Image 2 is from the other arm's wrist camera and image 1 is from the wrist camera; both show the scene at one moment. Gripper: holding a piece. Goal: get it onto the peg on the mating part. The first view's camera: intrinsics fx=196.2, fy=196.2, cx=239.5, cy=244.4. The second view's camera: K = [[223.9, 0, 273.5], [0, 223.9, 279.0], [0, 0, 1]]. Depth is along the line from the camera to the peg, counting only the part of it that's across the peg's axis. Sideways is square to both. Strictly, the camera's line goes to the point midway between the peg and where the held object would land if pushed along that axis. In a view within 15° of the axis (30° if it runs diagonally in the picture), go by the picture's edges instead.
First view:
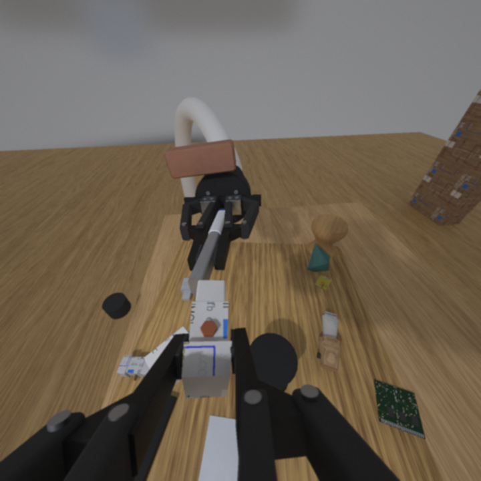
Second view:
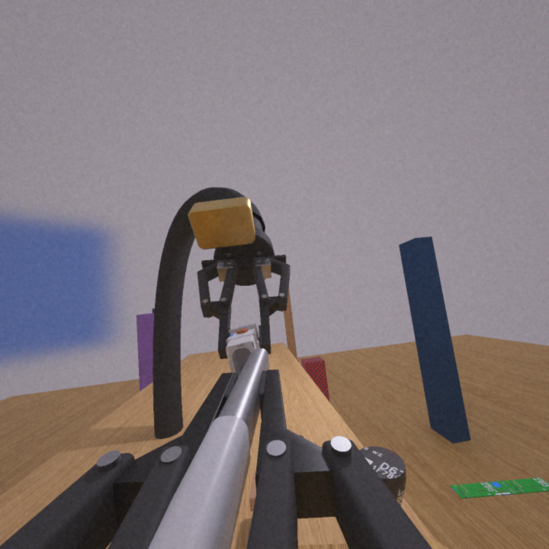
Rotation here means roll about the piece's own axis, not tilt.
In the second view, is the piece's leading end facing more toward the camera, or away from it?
Toward

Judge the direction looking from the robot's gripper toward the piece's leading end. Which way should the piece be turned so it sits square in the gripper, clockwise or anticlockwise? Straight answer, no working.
Anticlockwise

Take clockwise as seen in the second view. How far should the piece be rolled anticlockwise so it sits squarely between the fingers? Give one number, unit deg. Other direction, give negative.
-8
